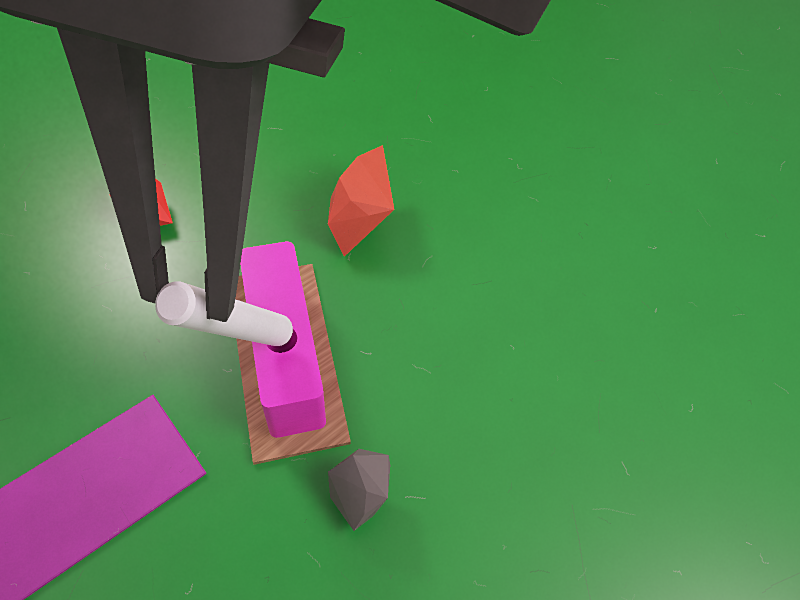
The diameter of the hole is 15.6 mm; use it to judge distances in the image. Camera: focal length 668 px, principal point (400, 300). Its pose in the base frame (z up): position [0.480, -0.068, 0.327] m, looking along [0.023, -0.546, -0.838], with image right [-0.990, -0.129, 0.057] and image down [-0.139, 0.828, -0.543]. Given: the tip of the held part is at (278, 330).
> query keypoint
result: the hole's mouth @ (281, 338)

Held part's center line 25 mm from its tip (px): (256, 324)
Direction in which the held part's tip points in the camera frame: [0.21, 0.15, 0.97]
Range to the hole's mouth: 33.1 cm
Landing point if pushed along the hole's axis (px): (280, 340)
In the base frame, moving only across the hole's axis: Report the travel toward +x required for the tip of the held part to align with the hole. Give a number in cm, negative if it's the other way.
0.0
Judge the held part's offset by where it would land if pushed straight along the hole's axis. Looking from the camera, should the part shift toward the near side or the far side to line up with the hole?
Far side
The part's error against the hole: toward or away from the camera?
Toward
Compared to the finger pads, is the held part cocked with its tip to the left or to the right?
Right
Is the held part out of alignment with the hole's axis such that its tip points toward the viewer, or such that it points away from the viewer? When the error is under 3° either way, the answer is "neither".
Away
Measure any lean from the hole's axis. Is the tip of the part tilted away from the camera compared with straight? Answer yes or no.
yes
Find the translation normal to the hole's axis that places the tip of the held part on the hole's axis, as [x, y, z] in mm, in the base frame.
[0.0, -1.0, 0.0]
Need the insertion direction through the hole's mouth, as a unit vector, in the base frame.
[0.00, 0.00, -1.00]
